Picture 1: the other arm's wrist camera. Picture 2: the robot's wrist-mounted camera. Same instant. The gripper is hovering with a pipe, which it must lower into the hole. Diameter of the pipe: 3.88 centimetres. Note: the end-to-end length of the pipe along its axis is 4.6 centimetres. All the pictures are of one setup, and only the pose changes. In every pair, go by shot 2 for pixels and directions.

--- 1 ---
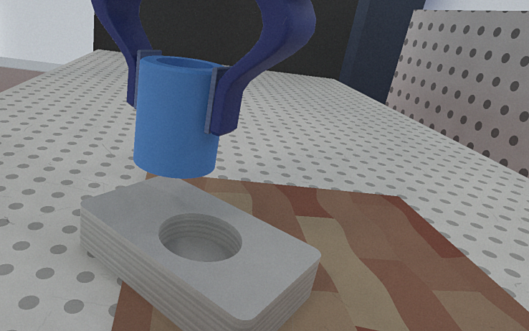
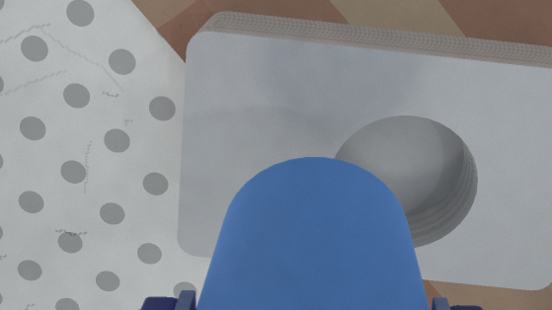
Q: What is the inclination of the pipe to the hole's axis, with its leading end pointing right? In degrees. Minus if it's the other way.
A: 0

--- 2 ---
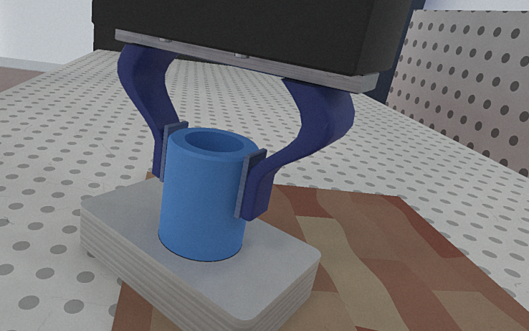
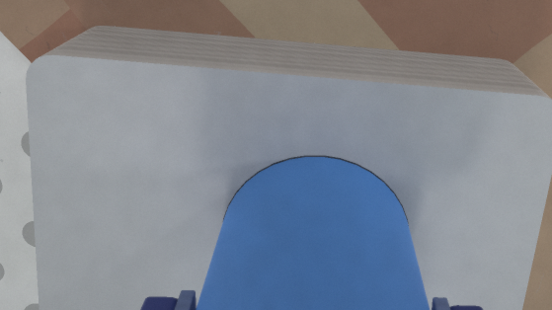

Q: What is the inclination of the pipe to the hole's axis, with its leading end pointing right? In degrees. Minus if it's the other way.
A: 0

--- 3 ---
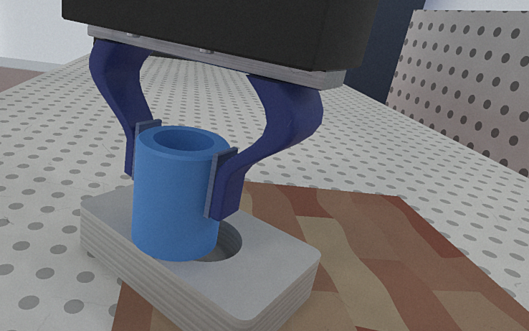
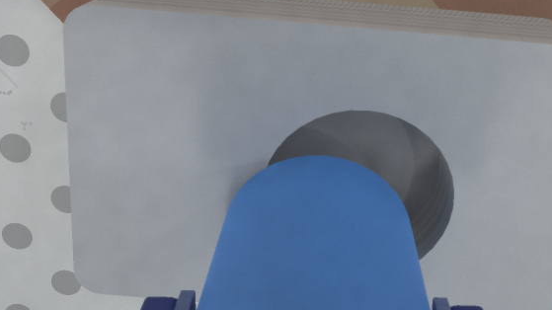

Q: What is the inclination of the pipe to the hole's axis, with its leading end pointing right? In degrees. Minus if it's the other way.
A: 0
